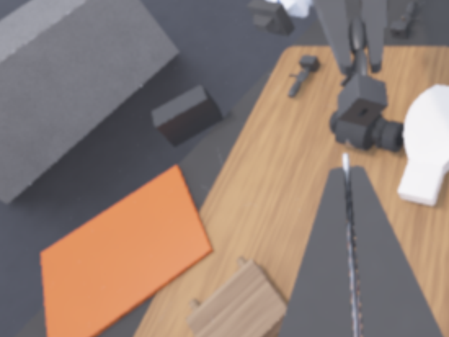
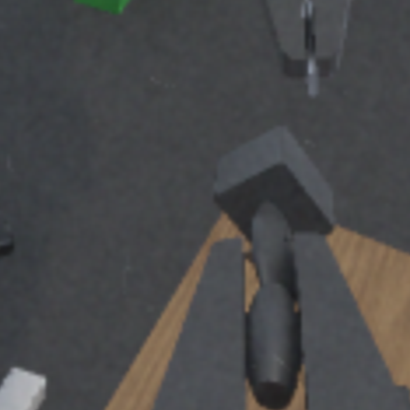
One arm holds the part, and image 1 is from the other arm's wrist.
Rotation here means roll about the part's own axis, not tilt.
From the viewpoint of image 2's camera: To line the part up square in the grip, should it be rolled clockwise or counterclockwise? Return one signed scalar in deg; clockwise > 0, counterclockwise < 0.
+30
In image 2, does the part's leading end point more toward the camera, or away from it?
Away
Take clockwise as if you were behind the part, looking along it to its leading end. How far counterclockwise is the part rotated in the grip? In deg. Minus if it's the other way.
+30
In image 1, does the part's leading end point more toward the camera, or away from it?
Toward
